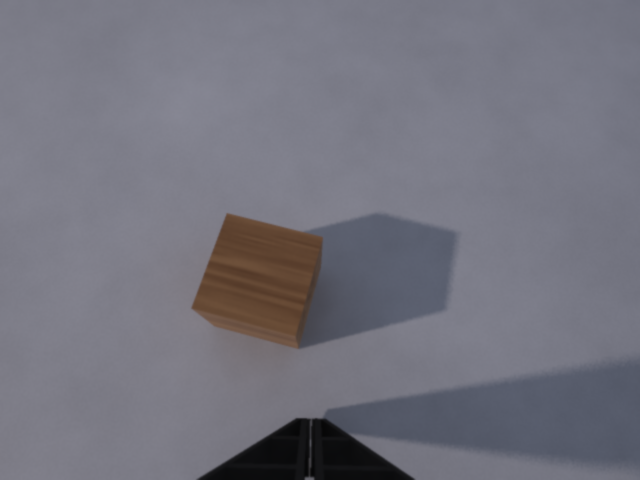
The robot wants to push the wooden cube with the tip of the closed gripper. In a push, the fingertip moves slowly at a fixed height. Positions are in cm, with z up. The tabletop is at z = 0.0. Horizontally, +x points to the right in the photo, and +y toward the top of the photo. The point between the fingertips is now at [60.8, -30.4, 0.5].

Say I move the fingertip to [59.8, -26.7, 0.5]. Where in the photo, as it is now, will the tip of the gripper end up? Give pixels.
[282, 307]

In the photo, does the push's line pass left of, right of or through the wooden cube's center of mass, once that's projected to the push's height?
Right of it

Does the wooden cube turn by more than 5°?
Yes.
